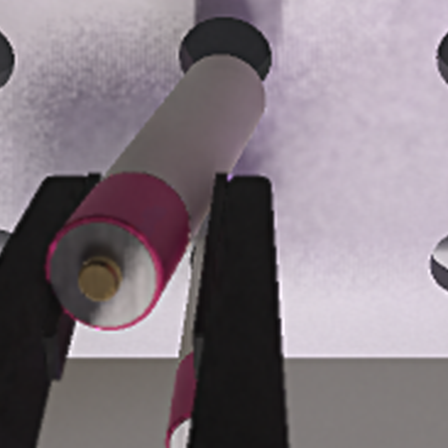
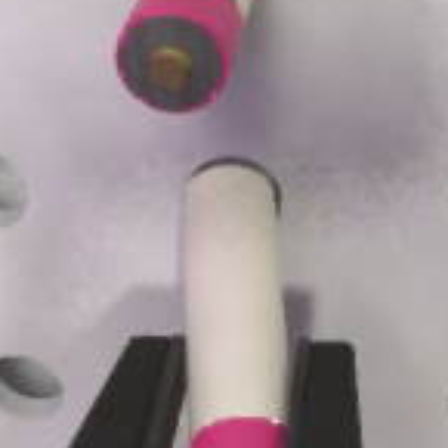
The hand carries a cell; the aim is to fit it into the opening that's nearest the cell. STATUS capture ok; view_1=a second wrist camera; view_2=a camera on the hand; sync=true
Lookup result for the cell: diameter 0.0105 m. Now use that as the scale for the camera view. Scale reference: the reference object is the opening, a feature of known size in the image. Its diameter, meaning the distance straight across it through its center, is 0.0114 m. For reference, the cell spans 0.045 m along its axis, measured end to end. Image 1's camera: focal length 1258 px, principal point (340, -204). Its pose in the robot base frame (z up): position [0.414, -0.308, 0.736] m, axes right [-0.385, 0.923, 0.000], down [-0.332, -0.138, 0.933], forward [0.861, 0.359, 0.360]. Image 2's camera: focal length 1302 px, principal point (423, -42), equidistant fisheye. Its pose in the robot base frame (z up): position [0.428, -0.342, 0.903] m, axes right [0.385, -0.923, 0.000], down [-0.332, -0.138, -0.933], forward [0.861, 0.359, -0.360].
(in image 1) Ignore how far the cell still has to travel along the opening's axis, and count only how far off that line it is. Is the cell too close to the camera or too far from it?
Too far
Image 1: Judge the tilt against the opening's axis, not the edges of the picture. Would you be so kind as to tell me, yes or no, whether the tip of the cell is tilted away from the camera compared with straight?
Yes
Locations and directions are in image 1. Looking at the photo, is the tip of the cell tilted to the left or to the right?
To the right.
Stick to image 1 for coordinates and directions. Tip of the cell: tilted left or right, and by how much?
Right by 11°
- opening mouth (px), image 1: (225, 57)
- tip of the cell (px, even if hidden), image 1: (223, 95)
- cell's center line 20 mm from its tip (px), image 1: (178, 162)
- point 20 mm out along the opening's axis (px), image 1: (209, 160)
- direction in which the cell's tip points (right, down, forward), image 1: [0.15, -0.12, 0.98]
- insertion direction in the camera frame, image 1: [0.00, -0.36, 0.93]
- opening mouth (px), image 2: (234, 197)
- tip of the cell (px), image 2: (228, 195)
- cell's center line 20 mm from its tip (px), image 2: (235, 331)
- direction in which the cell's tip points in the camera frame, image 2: [-0.15, -0.57, 0.81]
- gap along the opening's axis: 4.1 mm
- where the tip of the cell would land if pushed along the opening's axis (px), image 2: (232, 177)
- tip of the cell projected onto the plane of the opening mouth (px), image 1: (226, 76)
